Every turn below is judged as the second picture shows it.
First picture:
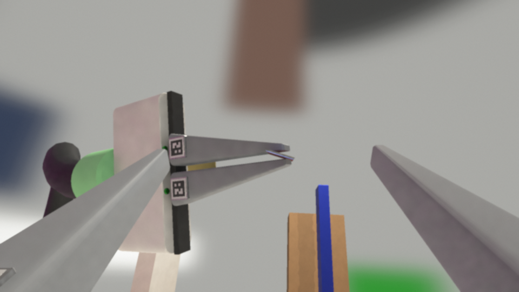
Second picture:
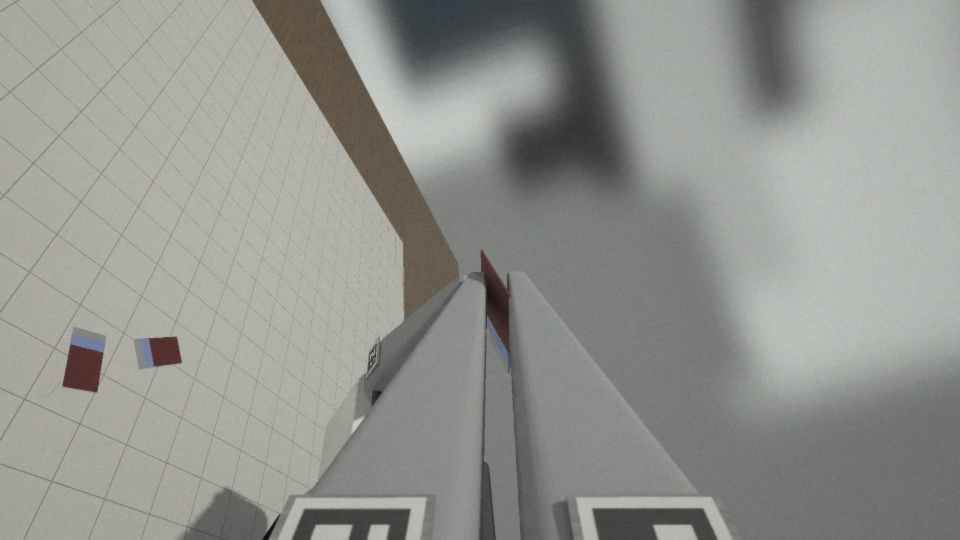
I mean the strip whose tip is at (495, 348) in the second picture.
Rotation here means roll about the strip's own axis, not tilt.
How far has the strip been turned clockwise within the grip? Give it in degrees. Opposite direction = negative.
-23

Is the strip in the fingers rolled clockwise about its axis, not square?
No
